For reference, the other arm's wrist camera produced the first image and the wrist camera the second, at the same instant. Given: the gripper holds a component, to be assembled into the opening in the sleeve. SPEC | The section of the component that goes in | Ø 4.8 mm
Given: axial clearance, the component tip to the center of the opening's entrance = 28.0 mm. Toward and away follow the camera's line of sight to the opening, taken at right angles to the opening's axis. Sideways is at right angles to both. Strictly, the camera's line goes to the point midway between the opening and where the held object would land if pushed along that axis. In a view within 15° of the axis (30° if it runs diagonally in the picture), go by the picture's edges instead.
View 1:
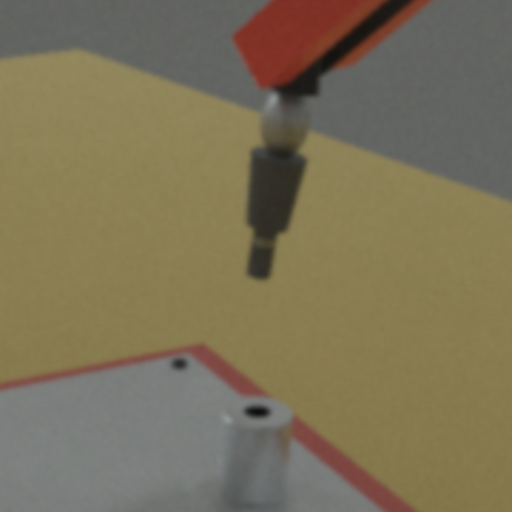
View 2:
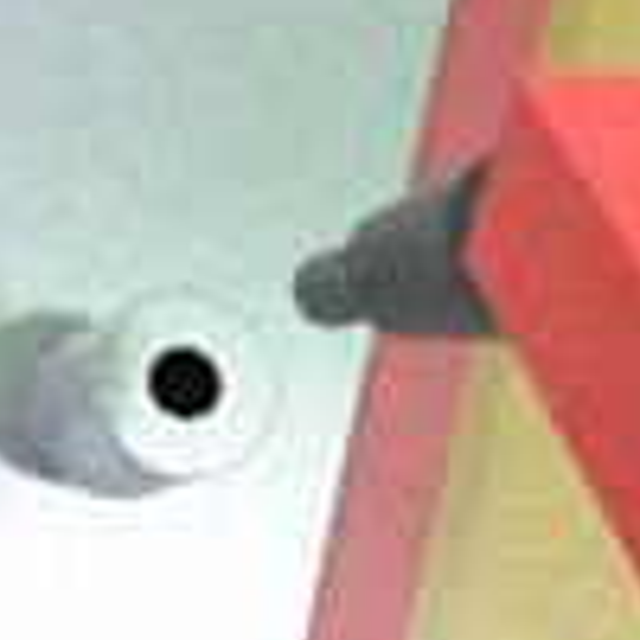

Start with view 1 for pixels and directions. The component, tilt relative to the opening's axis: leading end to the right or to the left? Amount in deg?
Left, 7 deg
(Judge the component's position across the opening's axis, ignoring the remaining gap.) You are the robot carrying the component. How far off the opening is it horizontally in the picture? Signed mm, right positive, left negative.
-1.3 mm
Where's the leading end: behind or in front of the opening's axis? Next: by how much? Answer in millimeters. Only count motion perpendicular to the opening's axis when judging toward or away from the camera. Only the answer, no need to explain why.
Behind, 1.2 mm
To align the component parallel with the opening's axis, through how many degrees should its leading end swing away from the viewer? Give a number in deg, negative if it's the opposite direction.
2
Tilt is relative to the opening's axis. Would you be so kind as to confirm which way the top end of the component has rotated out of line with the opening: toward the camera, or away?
Away
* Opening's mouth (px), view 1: [257, 411]
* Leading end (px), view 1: [257, 275]
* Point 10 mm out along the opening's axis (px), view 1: [260, 365]
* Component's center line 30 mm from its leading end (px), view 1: [285, 121]
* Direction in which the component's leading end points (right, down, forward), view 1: [-0.18, 0.92, 0.35]
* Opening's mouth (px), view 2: [184, 383]
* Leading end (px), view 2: [326, 290]
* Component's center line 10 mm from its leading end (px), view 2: [408, 271]
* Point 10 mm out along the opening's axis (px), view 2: [231, 362]
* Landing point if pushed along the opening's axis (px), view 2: [183, 359]
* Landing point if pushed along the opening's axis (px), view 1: [250, 408]
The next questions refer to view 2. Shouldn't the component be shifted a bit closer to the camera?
Yes
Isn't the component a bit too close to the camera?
No
